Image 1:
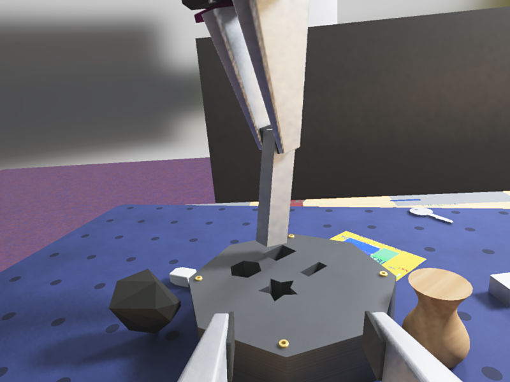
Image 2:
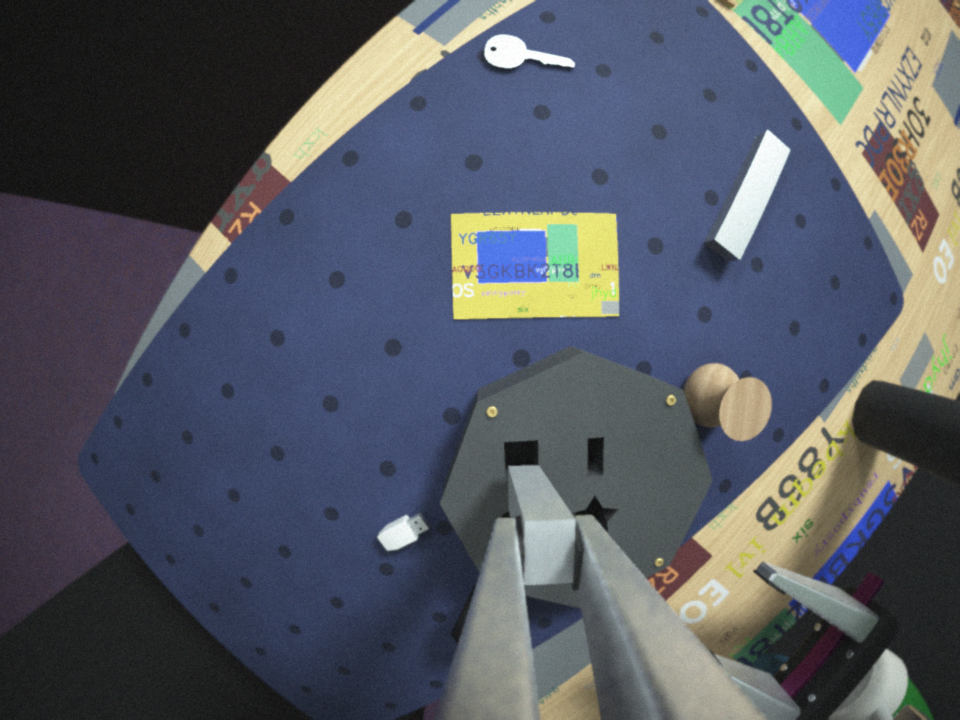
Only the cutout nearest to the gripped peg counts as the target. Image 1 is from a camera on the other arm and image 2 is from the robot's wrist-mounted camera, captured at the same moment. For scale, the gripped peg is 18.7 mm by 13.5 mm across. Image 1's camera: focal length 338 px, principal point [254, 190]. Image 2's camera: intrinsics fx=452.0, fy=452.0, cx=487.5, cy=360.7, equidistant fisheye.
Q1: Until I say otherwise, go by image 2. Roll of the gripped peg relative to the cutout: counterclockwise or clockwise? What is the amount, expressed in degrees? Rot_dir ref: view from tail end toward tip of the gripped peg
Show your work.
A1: Across its tip, its midline runs from [508, 486] to [538, 485]
Matched to the cutout, that would run from [508, 487] to [538, 485]
So it's rolled about 2° clockwise
Answer: Clockwise, 2°

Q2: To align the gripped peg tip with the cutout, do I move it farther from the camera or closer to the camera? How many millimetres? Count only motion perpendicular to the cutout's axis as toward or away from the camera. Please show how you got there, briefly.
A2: Image 2: tip at [523, 486], cutout at [521, 462]
Image 1: tip at [271, 241], cutout at [279, 252]
Let g be the gap along the axis, d the offset away from image 2's camera, and s the offset to the right in image 2
s ≈ -1.5 mm
In image 2 it looks 10.5 mm out along the axis: 0.35 g + 0.94 d + 0.01 s = 10.5
In image 1 it looks 8.1 mm out along the axis: 0.88 g - 0.36 d - 0.3 s = 8.1
Solving: g = 11.5 mm, d = 6.9 mm
Answer: Closer, 6.9 mm

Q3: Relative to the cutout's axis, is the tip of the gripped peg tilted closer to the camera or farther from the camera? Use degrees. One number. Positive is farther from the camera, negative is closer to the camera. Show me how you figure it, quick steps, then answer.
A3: If it were straight, the gripped peg would be seen about 23° from end-on
It's seen about 14° from end-on
Its tail end leans 23 - 14 = 9° closer to the camera, so its tip points farther from the camera
Answer: 9

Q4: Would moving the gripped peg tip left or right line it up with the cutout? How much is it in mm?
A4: Right, 1.5 mm

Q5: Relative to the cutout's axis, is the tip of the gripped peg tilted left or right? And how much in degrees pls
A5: Left, 2°

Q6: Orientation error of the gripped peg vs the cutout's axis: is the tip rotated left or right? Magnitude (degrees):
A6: Left, 2°
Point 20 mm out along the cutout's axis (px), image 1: [277, 228]
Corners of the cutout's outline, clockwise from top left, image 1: [262, 254], [282, 244], [296, 251], [276, 261]
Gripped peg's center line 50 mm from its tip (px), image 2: [536, 518]
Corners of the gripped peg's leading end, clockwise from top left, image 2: [508, 465], [538, 465], [538, 506], [508, 506]
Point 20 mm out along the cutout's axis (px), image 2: [525, 478]
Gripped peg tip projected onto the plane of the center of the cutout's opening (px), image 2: [521, 476]
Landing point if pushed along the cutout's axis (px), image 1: [272, 255]

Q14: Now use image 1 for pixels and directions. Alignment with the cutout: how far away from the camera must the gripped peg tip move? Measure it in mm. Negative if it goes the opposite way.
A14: 4.4
